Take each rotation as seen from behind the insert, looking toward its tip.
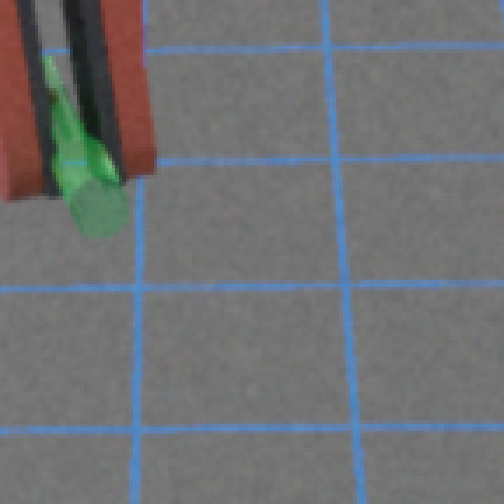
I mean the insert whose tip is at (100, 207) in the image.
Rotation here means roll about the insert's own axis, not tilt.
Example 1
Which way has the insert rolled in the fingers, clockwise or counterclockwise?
Clockwise

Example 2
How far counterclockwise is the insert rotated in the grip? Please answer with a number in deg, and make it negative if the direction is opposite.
-14
